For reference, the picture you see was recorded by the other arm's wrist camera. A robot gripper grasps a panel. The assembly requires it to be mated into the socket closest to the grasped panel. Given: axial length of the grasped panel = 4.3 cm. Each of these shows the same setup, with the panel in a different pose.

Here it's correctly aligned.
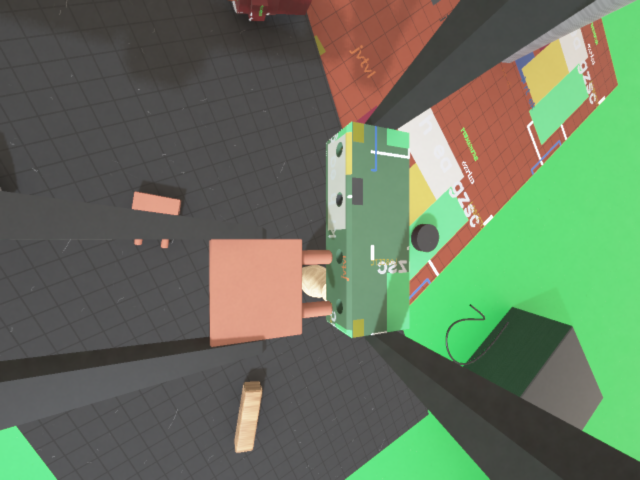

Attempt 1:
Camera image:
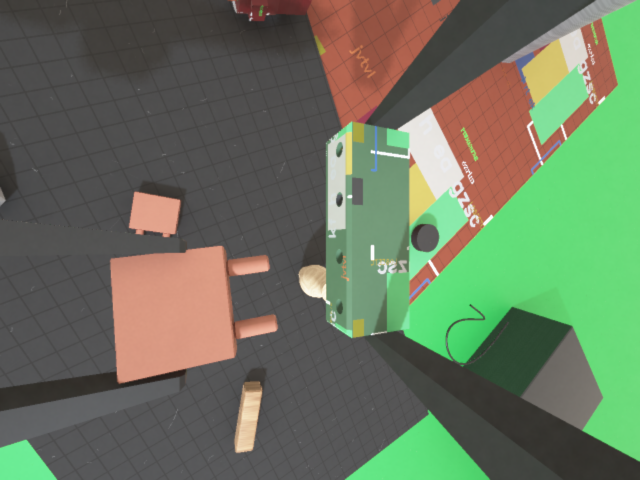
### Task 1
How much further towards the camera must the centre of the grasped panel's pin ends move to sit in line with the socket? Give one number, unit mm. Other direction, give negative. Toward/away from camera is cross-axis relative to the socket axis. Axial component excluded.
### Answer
-6
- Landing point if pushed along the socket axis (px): (347, 286)

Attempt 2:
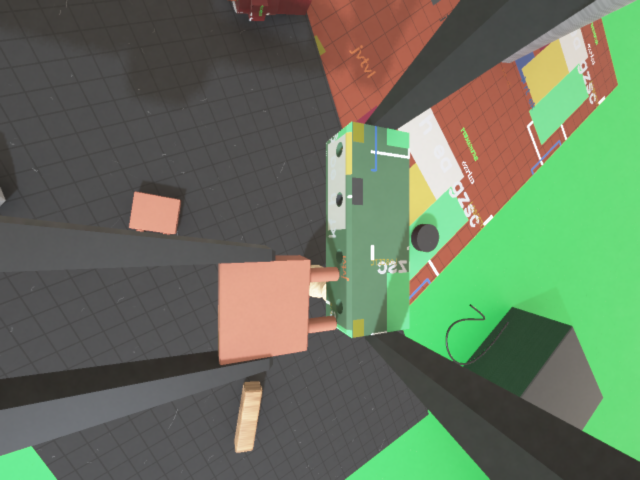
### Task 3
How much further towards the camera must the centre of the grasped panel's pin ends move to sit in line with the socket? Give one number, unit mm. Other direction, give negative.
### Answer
+2
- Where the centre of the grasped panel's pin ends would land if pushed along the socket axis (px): (338, 297)
